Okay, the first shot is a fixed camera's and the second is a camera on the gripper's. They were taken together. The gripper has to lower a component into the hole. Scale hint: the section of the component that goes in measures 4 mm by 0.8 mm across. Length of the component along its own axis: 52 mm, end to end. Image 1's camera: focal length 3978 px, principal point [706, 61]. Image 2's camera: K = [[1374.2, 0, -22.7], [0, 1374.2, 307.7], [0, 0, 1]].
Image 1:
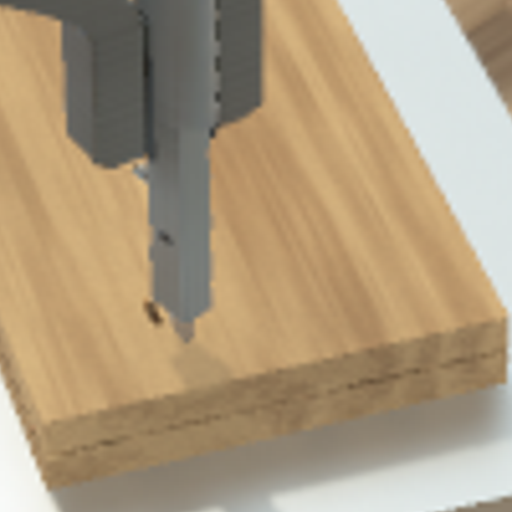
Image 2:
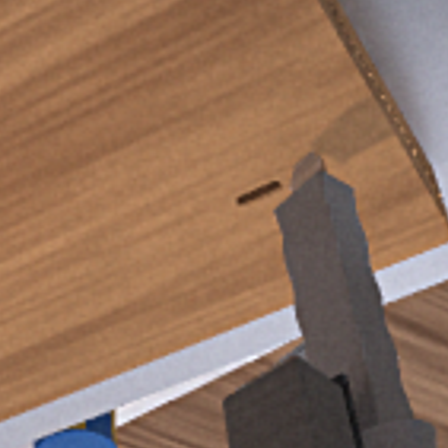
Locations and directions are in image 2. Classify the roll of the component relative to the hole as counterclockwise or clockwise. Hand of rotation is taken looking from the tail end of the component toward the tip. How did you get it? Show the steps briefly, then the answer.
Across its tip, its midline runs from [295, 167] to [312, 151]
Matched to the hole, that would run from [292, 164] to [315, 154]
So it's rolled about 23° counterclockwise
Final answer: Counterclockwise
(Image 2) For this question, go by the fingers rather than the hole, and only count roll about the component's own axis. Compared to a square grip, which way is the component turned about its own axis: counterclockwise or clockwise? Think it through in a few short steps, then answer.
Across its tip, its midline runs from [295, 167] to [312, 151]
Square in the fingers, that would run from [294, 166] to [314, 152]
So it's rolled about 10° counterclockwise
Final answer: Counterclockwise
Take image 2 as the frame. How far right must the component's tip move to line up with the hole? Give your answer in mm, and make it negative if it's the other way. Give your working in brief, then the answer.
Tip at [304, 159], hole at [259, 194]
Gap along the axis ≈ 0.2 mm
Pushed straight in, it lands at [303, 158]
Its miss has a component of 51.2 px right
Scale that way ≈ 11.25 px/mm
Offset = 51.2 / 11.25 = 4.6 mm
Final answer: -4.6
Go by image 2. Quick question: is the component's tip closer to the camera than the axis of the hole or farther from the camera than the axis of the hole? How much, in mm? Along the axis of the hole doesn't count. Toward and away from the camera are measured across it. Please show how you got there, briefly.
Image 2: tip at [304, 159], hole at [259, 194]
Image 1: tip at [182, 337], hole at [153, 311]
Let g be the gap along the axis, d the offset away from image 2's camera, and s the offset to the right in image 2
s ≈ 4.5 mm
In image 2 it looks -2.2 mm out along the axis: 0.7 g + 0.71 d - 0.02 s = -2.2
In image 1 it looks 3.1 mm across the axis (right is positive): -1.0 d - 0.01 s = 3.1
Solving: g = 0.2 mm, d = -3.1 mm
Final answer: 3.1 mm closer
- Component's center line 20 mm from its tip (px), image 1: [179, 198]
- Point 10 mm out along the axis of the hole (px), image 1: [151, 243]
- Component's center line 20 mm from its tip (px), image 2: [343, 327]
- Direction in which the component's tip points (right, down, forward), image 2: [0.00, -0.74, 0.67]
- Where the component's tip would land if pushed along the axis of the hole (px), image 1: [182, 339]
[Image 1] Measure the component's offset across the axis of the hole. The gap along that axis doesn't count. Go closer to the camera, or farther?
Farther.
